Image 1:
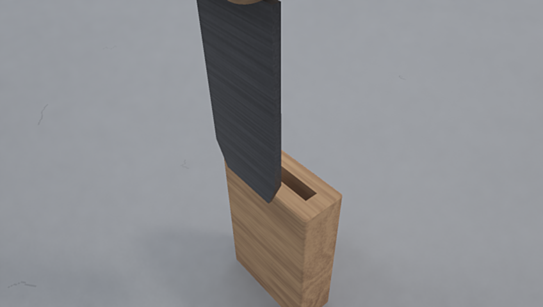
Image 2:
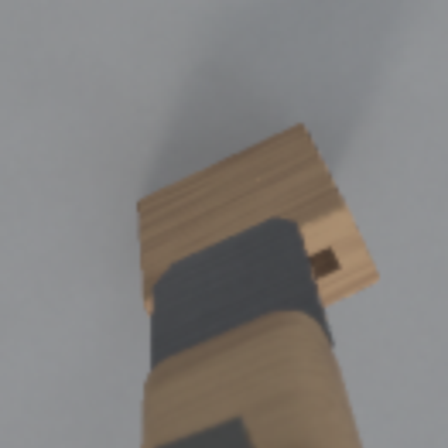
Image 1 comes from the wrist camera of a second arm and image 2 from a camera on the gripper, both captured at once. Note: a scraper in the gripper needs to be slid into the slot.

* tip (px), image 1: [248, 183]
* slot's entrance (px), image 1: [279, 171]
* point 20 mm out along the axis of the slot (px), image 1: [278, 112]
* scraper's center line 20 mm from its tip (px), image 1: [243, 121]
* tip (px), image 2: [224, 242]
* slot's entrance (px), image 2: [262, 292]
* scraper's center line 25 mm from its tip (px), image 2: [232, 302]
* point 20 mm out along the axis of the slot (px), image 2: [276, 342]
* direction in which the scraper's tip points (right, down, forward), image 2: [0.06, -0.14, 0.99]
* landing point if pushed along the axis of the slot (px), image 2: [222, 233]
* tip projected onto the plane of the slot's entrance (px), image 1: [249, 195]
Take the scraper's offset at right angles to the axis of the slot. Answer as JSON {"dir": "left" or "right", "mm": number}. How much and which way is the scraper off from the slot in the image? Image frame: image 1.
{"dir": "left", "mm": 8.1}
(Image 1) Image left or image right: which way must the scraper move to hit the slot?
Image right
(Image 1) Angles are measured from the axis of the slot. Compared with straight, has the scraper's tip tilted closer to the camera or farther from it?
Farther from the camera.
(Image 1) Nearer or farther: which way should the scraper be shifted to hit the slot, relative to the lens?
Farther
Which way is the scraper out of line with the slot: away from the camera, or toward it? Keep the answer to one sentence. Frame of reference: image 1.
It is out of line toward the camera.
